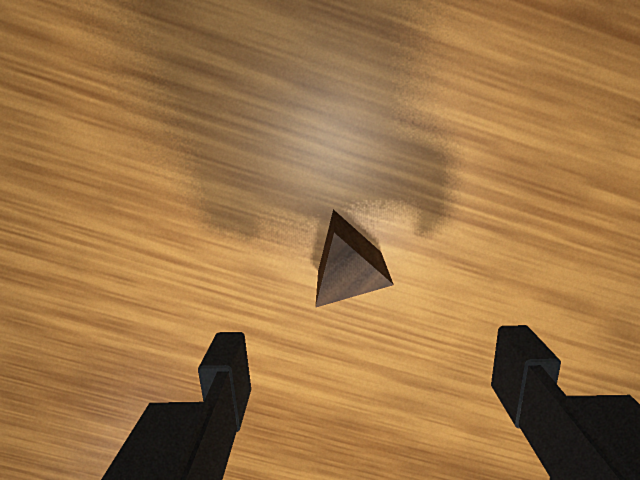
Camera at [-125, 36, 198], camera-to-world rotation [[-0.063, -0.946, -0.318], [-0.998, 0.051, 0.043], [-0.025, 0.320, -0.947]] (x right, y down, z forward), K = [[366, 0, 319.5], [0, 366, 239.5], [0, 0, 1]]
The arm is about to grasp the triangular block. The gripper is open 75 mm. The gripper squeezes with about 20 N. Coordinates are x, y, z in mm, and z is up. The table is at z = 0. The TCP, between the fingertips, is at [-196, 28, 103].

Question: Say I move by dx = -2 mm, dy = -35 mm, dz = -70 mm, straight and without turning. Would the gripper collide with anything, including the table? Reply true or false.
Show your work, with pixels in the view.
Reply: Path of the gripper's tip: [369, 359] to [427, 269]
Height above the table: 103 mm to 33 mm
After 67 mm, a finger hits the triangular block at [337, 259].
Answer: true
